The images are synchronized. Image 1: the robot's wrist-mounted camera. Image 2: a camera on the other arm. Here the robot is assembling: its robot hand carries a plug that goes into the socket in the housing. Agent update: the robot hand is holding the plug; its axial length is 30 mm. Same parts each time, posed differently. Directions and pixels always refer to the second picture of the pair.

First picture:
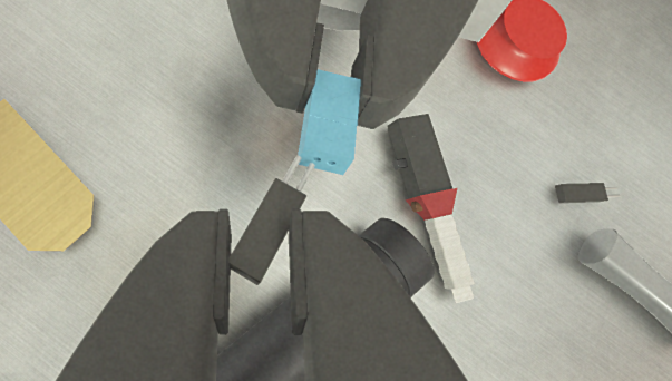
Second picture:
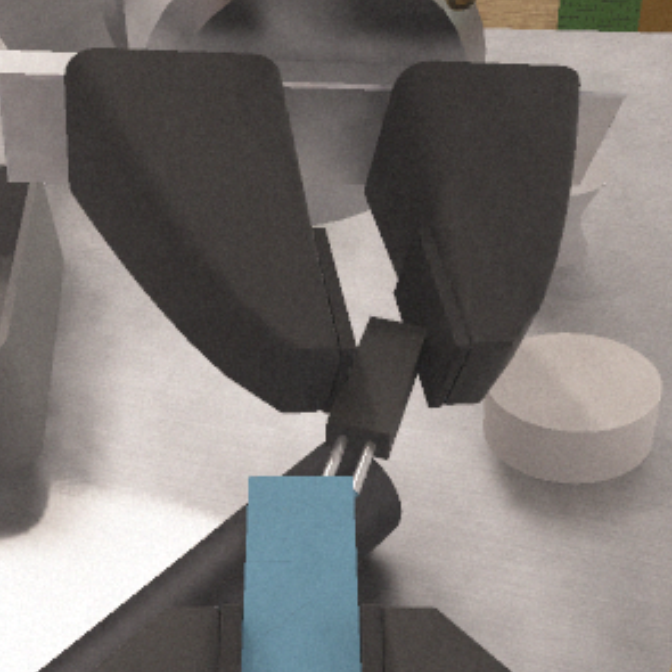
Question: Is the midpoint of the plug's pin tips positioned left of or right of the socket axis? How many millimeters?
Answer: right, 4 mm
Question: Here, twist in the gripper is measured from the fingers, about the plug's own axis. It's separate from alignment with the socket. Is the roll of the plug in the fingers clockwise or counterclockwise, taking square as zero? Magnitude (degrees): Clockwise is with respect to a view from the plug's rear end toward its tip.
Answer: clockwise, 8°
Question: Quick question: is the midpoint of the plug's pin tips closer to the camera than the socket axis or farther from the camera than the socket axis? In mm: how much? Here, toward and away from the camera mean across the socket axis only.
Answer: 0 mm
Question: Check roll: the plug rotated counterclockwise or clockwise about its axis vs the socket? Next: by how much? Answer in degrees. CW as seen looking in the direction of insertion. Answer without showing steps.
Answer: clockwise, 1°
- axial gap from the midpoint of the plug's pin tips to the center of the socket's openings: 1 mm

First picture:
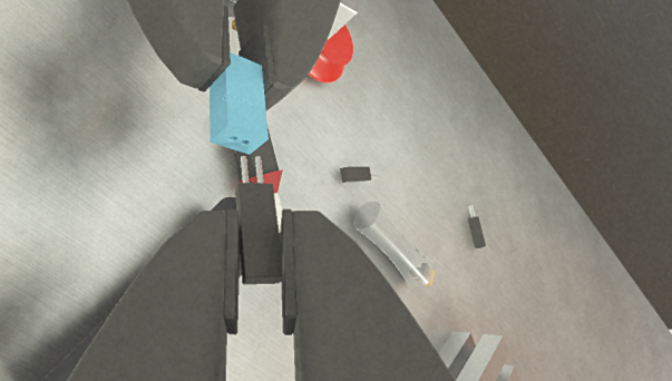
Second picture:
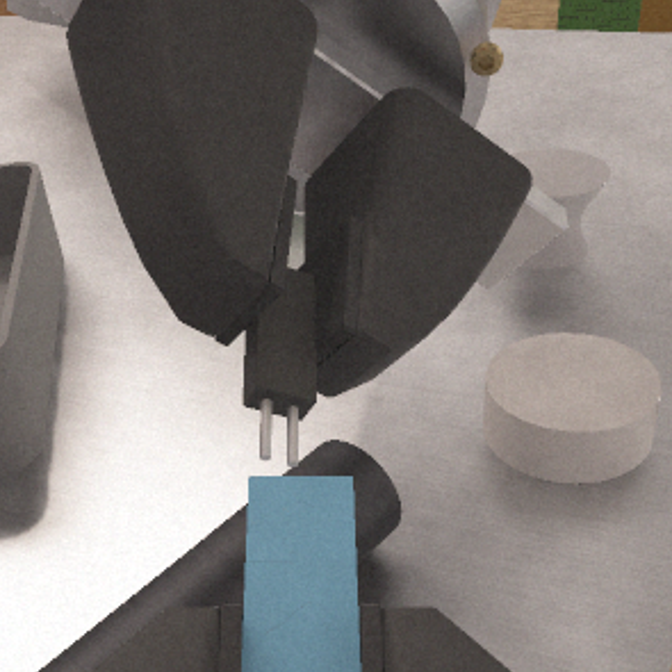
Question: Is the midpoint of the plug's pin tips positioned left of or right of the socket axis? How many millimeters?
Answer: left, 3 mm
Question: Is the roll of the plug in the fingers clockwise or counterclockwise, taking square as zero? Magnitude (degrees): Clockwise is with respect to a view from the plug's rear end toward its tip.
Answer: clockwise, 11°
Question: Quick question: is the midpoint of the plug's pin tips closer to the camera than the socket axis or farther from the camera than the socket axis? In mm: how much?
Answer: closer, 1 mm
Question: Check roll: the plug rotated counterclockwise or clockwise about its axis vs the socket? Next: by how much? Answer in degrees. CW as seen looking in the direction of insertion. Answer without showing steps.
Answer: counterclockwise, 25°
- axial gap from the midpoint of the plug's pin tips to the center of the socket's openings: 4 mm
